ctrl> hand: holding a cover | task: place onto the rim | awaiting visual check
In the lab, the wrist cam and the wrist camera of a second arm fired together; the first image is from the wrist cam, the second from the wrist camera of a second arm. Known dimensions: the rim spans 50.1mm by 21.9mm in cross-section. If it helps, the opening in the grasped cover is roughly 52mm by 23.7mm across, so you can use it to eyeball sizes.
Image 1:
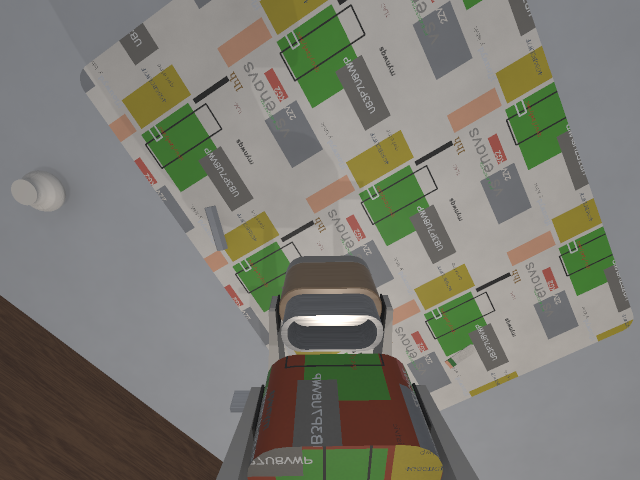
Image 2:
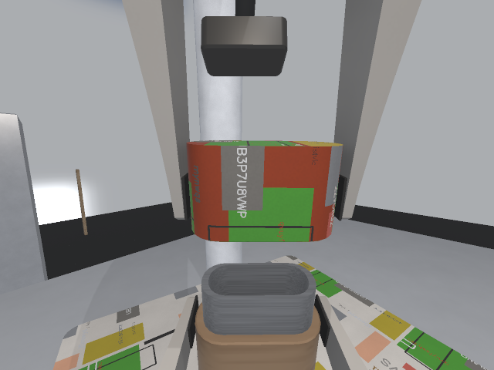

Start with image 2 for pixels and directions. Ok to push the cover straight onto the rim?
Yes. It's lined up and straight, so push it straight on.

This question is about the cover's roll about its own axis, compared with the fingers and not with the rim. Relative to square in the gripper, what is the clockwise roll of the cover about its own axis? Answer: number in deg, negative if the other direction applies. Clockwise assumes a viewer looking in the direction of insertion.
0

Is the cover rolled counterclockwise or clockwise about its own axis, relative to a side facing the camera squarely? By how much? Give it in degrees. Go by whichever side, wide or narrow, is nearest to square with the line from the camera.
6° counterclockwise
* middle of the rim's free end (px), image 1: [332, 334]
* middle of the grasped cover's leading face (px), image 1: [337, 380]
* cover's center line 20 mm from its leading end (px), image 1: [341, 431]
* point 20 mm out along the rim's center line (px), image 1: [334, 366]
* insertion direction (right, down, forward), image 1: [-0.01, -0.36, 0.93]
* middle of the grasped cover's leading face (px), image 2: [261, 224]
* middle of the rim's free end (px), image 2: [258, 278]
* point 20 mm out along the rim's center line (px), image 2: [259, 238]
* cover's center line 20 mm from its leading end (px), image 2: [262, 177]
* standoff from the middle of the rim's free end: 26 mm
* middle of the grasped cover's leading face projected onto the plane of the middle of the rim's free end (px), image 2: [259, 278]
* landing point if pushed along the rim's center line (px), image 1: [333, 334]
